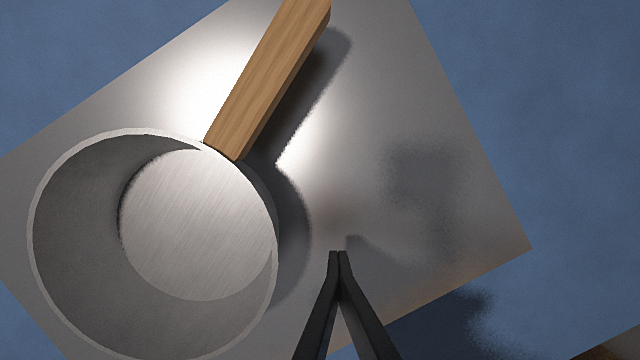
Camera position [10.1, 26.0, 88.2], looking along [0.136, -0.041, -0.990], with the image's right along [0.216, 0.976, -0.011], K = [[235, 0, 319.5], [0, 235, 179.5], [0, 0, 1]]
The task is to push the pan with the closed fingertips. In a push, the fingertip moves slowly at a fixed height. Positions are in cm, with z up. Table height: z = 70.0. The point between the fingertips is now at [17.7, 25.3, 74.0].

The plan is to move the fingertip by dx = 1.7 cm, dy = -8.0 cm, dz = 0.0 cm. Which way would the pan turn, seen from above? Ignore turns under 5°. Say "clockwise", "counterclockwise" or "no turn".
clockwise

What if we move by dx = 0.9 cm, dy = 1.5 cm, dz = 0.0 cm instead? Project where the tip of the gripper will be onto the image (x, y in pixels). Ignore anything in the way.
[363, 273]

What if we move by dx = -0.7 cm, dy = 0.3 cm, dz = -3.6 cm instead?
[336, 234]

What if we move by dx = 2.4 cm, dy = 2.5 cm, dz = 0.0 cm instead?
[382, 292]

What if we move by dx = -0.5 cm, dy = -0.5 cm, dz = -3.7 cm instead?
[326, 237]

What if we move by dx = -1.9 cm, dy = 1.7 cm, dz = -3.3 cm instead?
[350, 216]

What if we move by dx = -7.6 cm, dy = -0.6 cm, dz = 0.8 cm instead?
[300, 151]

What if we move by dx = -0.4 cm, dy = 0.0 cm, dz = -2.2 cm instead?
[334, 245]
